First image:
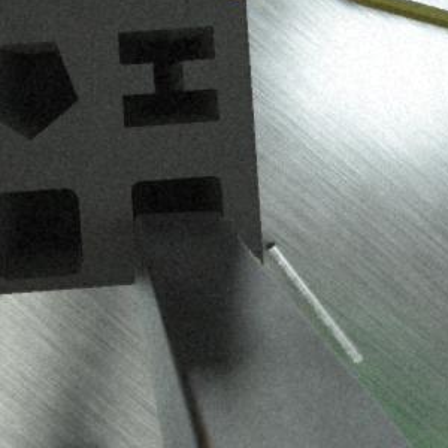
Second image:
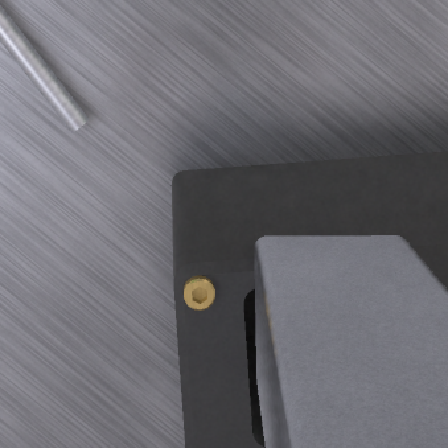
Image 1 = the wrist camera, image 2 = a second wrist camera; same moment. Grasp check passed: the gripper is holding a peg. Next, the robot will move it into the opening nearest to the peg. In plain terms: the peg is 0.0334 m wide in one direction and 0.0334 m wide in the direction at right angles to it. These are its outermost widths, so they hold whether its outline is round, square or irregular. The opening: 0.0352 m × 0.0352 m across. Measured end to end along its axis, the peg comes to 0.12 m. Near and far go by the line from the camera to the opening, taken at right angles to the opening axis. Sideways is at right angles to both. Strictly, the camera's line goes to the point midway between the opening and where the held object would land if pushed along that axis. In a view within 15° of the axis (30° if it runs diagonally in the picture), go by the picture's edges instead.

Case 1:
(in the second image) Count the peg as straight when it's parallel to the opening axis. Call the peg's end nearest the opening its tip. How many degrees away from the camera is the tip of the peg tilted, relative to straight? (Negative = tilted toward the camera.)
4.0°
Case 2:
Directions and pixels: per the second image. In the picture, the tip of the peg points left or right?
right
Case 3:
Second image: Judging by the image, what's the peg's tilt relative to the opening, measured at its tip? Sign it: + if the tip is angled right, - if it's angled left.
1.7°
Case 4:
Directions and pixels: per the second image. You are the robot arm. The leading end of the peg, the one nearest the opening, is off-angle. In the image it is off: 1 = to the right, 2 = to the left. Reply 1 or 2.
1
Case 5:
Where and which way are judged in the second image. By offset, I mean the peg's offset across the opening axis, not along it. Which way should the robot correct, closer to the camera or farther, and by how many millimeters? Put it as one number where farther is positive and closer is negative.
+10.4 mm
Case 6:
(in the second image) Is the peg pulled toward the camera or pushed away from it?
pulled
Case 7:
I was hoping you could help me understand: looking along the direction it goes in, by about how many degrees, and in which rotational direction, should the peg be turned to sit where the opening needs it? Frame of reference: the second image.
3.1° counterclockwise
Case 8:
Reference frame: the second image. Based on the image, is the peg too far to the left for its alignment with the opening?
No
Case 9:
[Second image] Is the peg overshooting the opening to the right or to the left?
right
